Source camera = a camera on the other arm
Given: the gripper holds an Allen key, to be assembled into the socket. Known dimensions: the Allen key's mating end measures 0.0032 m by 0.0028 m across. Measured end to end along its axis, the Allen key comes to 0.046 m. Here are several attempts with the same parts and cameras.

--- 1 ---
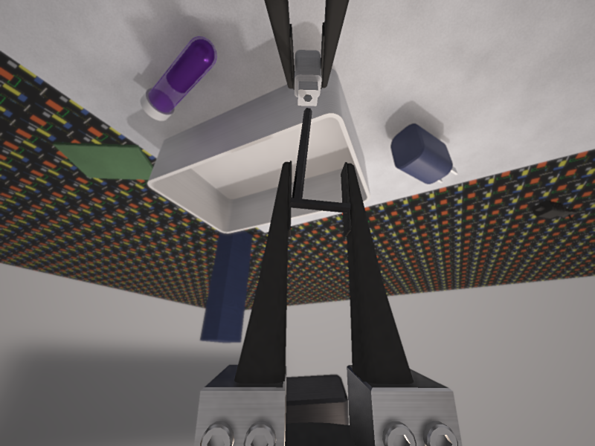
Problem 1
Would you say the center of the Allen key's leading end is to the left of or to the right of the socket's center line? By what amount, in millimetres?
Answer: 0.0 mm
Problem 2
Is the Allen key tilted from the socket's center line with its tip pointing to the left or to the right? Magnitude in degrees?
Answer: 5° right
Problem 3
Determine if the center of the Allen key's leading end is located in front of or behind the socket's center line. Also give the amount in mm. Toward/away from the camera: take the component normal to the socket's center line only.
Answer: 1.3 mm behind
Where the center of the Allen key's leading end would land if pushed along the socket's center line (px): (307, 101)

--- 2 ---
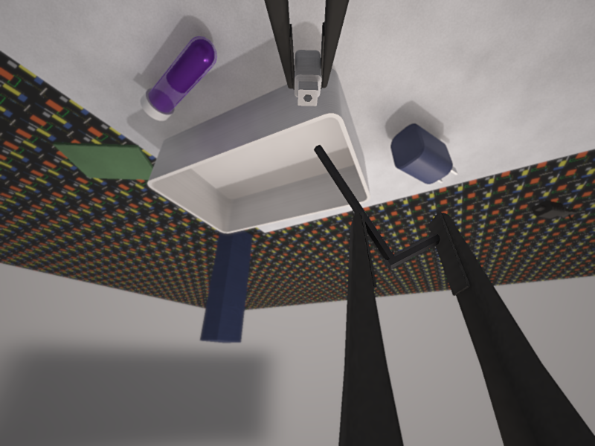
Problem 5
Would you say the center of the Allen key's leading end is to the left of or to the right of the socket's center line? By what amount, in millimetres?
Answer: 3.1 mm right
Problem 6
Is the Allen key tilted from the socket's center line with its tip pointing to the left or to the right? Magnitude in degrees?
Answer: 26° left
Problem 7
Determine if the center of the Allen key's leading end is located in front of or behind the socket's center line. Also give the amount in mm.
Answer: 0.7 mm in front
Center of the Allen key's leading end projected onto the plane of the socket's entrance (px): (315, 96)

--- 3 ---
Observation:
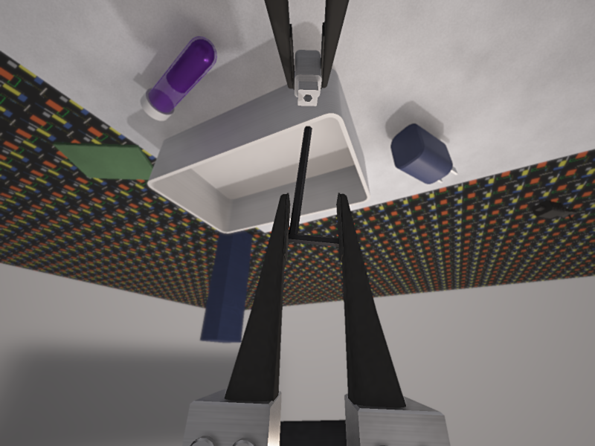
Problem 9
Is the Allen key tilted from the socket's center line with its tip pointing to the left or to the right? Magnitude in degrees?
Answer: 8° right
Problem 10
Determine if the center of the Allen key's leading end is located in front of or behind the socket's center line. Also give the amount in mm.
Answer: 5.0 mm behind
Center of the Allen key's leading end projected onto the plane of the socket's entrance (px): (308, 108)

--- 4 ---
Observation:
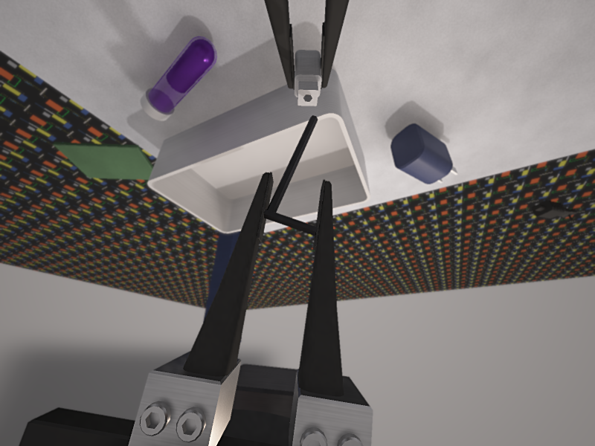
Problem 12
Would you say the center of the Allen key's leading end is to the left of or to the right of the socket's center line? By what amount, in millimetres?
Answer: 2.3 mm right
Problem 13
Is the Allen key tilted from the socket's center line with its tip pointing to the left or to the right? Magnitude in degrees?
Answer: 20° right
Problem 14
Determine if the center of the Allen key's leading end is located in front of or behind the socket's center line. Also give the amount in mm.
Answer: 2.7 mm behind
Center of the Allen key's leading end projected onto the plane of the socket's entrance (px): (313, 103)

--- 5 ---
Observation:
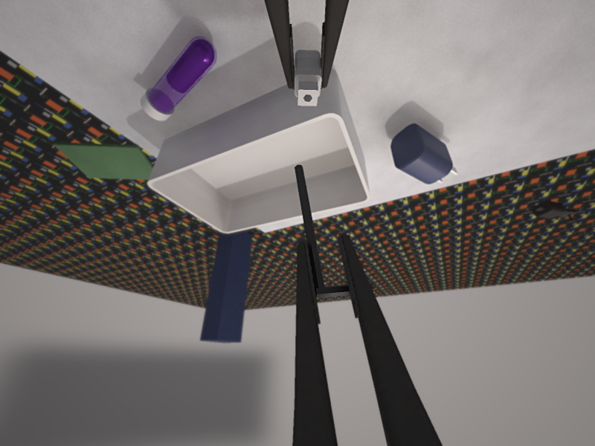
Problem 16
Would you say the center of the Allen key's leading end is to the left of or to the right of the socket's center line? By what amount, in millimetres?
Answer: 3.6 mm left
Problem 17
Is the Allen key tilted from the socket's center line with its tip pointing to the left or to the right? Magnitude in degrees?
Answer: 8° left
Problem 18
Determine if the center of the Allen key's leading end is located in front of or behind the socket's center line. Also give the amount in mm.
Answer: 4.6 mm behind
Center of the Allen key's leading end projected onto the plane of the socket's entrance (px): (298, 108)

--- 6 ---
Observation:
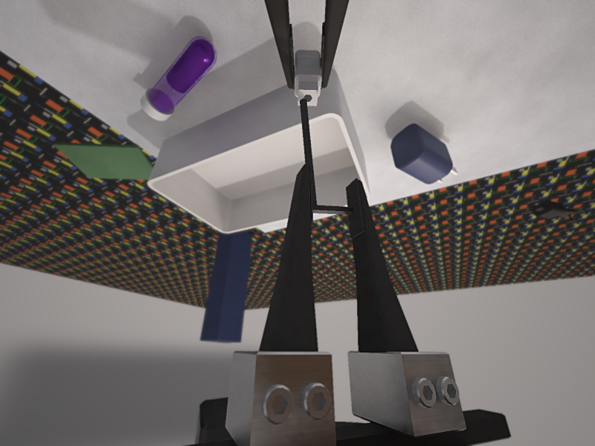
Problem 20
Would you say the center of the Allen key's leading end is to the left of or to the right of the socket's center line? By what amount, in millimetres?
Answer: 1.8 mm left
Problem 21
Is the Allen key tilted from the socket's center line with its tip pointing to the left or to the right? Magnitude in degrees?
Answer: 4° left
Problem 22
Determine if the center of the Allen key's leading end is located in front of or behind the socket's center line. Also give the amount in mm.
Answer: 0.8 mm behind
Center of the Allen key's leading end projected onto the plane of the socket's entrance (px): (303, 100)

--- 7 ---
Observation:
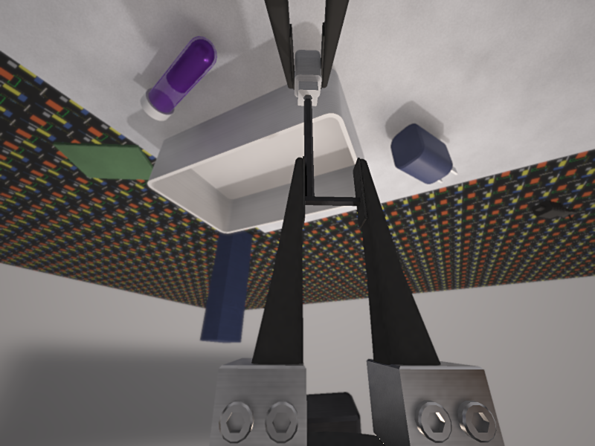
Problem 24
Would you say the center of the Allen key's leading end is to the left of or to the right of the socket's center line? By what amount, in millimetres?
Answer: 0.0 mm
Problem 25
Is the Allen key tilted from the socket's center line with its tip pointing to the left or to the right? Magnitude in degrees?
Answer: 0°
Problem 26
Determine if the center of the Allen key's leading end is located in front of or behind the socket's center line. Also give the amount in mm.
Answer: 0.0 mm
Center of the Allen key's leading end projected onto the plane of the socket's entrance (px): (307, 98)

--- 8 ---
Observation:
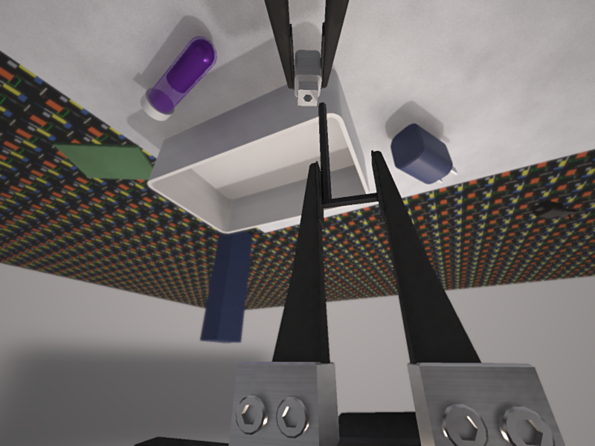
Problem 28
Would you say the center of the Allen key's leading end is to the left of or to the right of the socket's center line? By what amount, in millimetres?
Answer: 5.5 mm right
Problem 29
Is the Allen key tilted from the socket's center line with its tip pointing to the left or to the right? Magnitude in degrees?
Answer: 0°
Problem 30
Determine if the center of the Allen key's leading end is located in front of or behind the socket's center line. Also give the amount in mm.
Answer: 2.2 mm behind
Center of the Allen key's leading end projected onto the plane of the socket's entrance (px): (321, 101)
